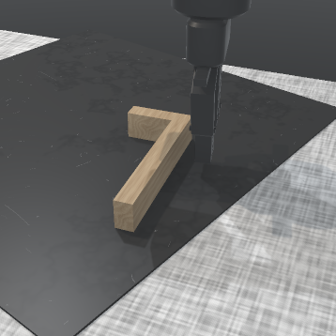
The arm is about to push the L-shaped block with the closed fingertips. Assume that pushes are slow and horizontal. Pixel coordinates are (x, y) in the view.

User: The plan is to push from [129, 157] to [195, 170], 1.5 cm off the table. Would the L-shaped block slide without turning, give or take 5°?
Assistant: No
